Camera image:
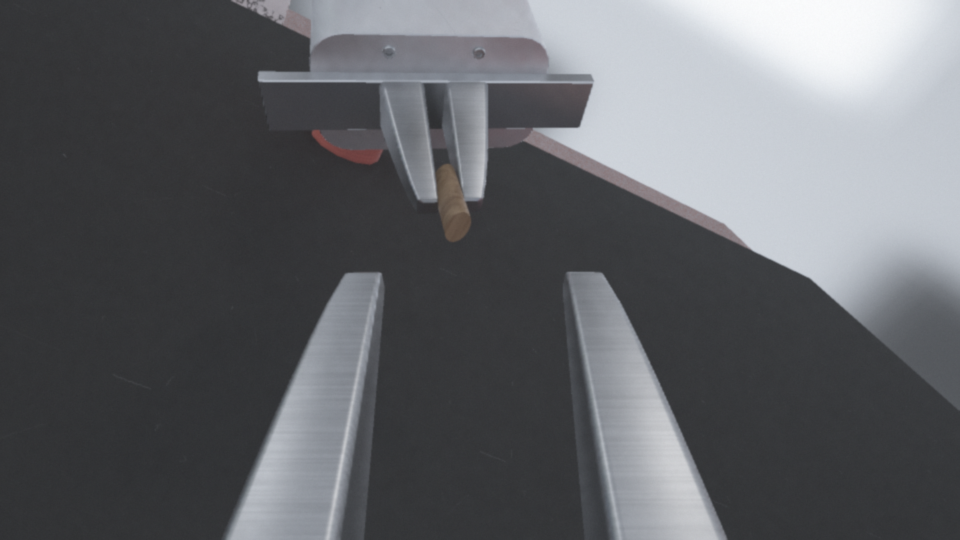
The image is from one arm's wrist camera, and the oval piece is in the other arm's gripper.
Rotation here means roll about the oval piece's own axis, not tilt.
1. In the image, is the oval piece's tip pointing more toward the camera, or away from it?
toward
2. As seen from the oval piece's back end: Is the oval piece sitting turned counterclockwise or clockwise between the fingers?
counterclockwise
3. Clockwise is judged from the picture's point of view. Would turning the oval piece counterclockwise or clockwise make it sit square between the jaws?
counterclockwise
